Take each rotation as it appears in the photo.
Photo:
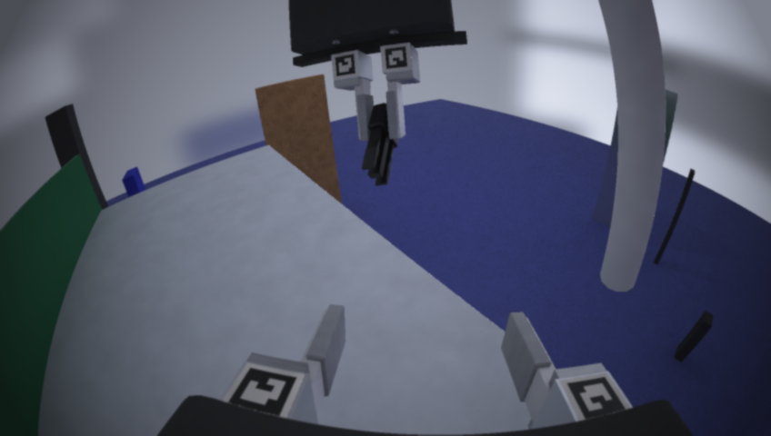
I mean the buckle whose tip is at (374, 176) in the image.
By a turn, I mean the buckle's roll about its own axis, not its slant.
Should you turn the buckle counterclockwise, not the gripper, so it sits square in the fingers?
no
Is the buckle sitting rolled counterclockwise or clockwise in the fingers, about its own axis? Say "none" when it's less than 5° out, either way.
counterclockwise
